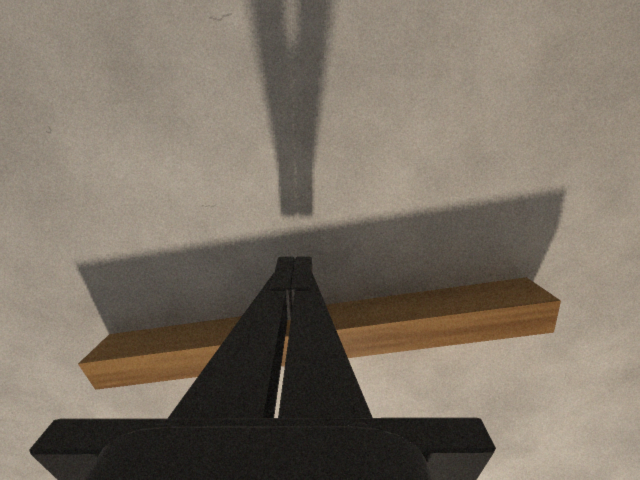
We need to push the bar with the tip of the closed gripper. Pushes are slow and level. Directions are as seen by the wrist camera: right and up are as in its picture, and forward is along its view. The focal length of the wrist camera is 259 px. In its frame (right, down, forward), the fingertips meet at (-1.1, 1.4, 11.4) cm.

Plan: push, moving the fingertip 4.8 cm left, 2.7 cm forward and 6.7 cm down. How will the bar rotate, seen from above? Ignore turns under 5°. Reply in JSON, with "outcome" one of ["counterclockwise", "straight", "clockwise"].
{"outcome": "counterclockwise"}

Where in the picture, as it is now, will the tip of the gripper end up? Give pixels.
(212, 389)

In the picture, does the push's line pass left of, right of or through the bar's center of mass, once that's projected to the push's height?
Left of it

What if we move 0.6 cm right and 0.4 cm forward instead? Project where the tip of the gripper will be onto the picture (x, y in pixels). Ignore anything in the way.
(309, 269)

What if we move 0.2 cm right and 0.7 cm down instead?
(299, 287)

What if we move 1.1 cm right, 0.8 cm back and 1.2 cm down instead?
(320, 304)
